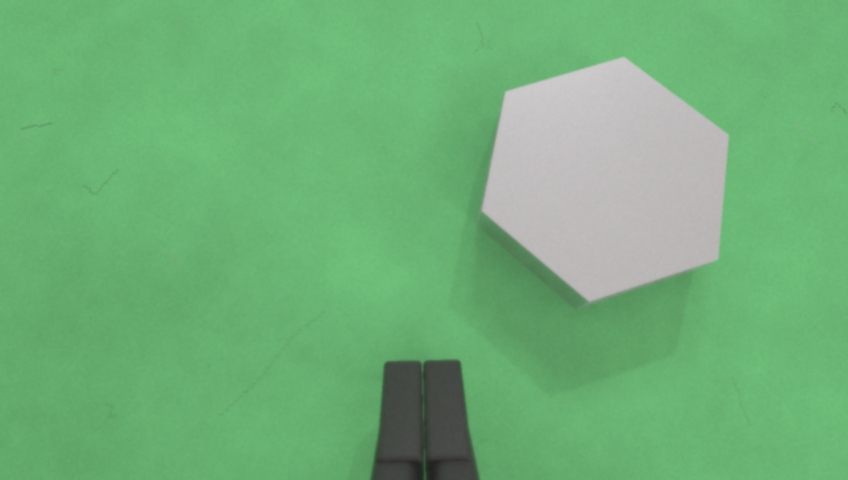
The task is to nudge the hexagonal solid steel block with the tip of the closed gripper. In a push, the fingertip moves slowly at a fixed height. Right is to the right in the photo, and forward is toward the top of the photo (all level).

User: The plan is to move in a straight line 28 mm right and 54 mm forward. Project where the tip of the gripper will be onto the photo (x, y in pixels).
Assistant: (527, 169)

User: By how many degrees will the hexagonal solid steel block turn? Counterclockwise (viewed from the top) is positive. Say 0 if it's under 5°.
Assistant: -24
